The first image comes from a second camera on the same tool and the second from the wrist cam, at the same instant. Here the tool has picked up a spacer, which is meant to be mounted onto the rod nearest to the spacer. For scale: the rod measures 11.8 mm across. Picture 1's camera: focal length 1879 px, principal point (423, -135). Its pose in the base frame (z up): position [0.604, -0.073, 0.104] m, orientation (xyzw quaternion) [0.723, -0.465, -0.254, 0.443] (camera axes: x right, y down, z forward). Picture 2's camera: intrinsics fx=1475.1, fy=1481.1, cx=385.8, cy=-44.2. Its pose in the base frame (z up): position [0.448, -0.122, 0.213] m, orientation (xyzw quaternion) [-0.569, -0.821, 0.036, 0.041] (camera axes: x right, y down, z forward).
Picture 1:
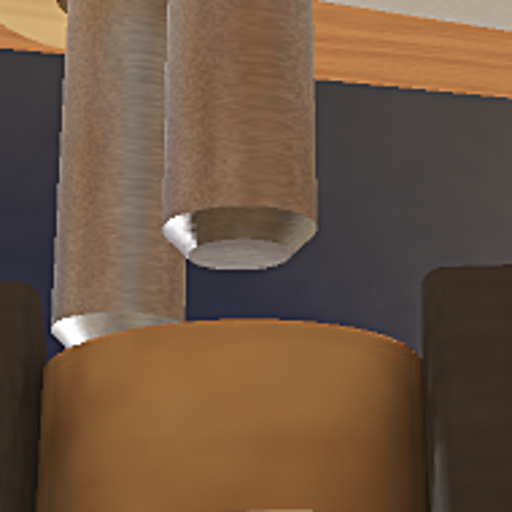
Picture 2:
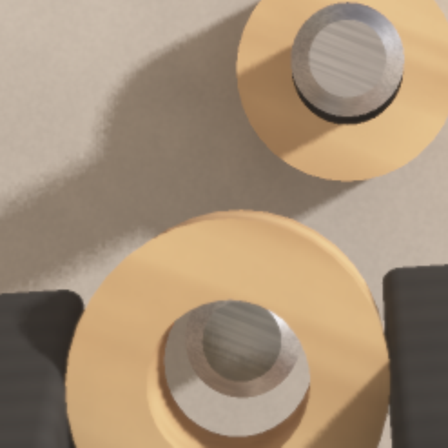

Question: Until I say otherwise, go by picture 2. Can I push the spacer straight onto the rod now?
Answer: Yes. It's lined up and straight, so guide it straight on.
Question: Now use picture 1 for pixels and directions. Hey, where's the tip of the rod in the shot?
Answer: (239, 254)
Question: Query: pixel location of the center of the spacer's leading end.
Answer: (234, 368)
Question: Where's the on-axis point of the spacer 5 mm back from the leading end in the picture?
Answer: (234, 438)
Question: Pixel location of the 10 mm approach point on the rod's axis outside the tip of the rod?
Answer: (239, 387)
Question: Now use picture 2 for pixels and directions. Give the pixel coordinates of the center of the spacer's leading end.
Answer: (238, 359)
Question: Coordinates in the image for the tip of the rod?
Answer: (241, 341)
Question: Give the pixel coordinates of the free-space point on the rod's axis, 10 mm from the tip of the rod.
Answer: (234, 357)
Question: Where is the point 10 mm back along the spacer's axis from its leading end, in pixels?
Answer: (230, 378)
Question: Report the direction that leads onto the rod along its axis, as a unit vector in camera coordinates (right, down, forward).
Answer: [-0.03, 0.11, 0.99]
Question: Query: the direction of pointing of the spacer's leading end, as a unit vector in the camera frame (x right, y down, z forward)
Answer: [-0.03, 0.11, 0.99]
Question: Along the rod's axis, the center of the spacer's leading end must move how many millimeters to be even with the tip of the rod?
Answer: 8.7 mm
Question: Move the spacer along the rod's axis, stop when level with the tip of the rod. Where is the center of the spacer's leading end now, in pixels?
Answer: (245, 345)
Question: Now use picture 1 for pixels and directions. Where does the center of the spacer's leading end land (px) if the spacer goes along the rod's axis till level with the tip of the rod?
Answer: (235, 253)
